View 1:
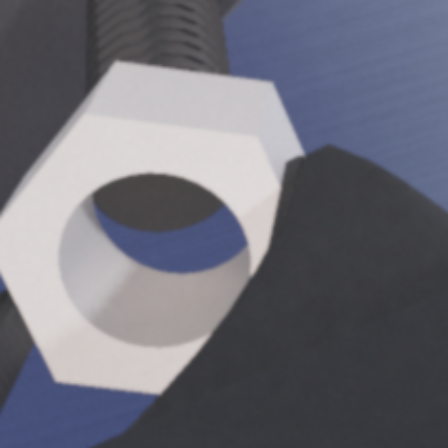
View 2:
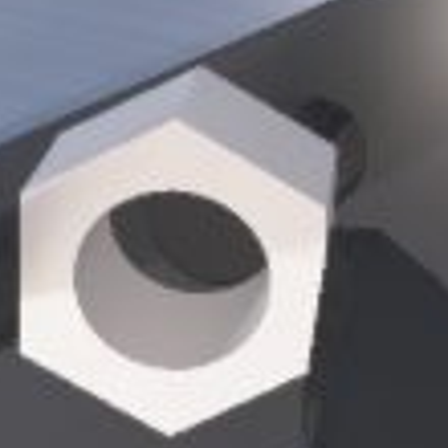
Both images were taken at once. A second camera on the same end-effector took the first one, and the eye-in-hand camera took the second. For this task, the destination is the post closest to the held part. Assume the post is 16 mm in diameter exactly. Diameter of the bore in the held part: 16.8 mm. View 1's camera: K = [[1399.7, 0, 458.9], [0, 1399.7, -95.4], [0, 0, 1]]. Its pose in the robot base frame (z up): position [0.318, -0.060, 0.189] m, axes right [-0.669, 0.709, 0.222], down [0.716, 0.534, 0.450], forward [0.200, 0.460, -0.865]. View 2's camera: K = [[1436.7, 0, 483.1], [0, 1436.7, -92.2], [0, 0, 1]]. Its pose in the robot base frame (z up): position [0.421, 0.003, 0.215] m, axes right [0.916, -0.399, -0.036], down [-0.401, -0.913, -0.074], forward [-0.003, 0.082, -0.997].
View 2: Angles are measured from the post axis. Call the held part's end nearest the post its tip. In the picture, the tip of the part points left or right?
left
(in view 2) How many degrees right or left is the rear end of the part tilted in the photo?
4.0° right.
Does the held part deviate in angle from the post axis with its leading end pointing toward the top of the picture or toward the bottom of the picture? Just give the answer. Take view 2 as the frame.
up
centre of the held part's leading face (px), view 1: (179, 194)
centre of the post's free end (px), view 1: (164, 174)
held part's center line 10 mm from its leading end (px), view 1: (162, 242)
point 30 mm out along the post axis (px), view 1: (178, 401)
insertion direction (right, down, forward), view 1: [-0.22, -0.45, 0.87]
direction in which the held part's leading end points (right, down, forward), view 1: [-0.03, -0.23, 0.97]
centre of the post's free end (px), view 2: (223, 206)
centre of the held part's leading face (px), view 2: (197, 212)
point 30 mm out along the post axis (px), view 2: (139, 257)
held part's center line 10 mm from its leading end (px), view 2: (179, 261)
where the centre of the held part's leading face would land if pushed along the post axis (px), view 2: (208, 206)
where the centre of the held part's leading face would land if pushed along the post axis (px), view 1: (177, 167)
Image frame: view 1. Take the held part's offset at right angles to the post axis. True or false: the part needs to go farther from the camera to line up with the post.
True
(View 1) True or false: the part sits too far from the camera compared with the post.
False
